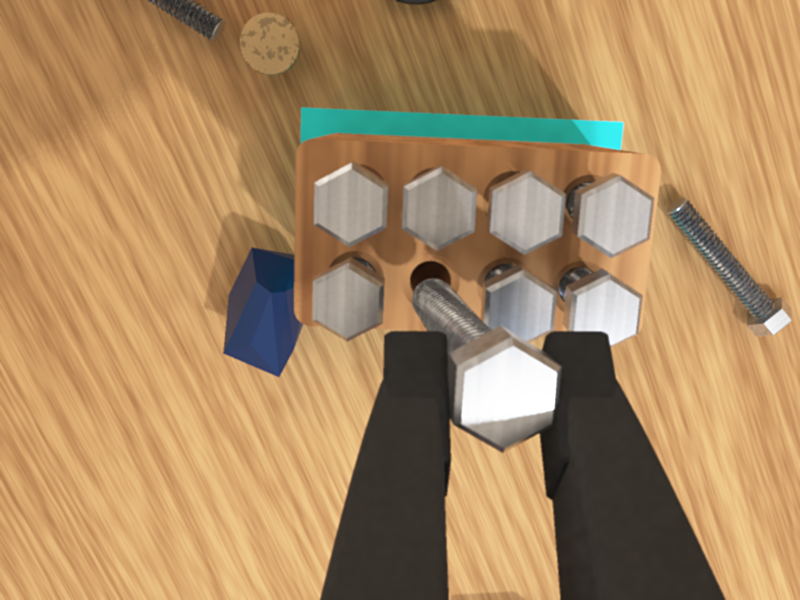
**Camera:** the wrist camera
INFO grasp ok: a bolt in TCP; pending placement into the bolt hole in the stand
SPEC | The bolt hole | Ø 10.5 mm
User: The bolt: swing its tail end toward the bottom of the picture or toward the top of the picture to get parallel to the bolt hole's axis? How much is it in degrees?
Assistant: 1° down
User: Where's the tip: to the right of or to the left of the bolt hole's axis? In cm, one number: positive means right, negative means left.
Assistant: -0.01
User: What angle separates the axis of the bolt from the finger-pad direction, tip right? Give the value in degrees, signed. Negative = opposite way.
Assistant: -8
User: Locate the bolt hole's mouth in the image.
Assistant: (430, 282)
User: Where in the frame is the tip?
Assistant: (432, 298)
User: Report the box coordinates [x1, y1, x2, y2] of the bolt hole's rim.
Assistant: [409, 262, 451, 302]
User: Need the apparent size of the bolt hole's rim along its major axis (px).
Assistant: 42
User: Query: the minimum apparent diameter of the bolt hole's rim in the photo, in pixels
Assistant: 41
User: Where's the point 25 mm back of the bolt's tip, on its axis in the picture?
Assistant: (453, 325)
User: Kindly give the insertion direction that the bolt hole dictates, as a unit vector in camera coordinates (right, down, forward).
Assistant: [0.00, -0.23, 0.97]
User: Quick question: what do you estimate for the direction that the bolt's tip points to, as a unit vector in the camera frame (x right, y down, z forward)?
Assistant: [-0.13, -0.22, 0.97]
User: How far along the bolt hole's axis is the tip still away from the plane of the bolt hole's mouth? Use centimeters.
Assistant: Hard to tell when looking along the axis: about 0.60 to 2.60 cm. A look from the side would help.
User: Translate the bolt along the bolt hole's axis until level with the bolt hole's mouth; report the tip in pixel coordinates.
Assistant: (430, 283)
